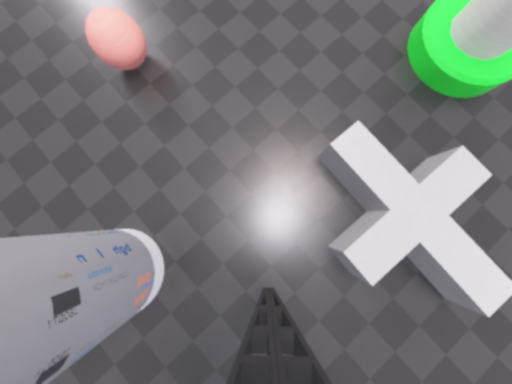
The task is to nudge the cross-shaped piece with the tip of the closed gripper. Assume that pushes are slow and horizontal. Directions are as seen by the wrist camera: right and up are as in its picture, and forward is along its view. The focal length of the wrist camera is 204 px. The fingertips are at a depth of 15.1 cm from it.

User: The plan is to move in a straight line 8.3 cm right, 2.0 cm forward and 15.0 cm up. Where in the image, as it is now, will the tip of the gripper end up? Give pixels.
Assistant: (366, 102)

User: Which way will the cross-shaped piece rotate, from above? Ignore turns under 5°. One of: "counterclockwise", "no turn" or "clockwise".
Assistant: clockwise
